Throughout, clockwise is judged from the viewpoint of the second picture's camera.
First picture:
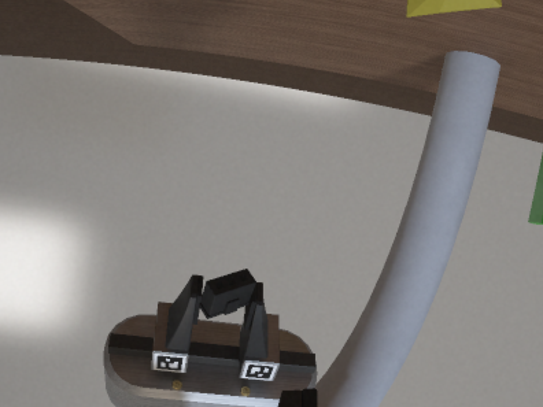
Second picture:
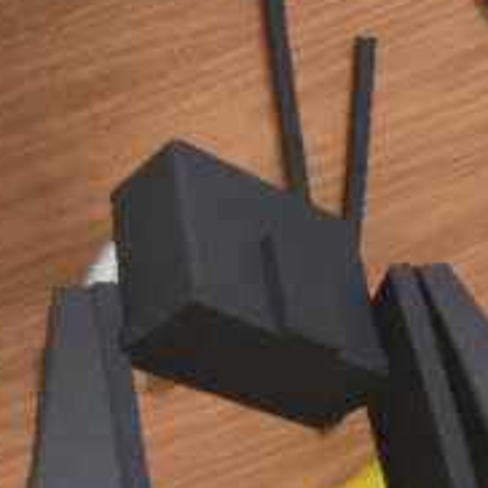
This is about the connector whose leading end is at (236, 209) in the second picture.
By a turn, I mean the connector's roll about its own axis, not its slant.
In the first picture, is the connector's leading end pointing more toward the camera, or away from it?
toward

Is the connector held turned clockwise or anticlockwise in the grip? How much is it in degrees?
clockwise, 32 degrees
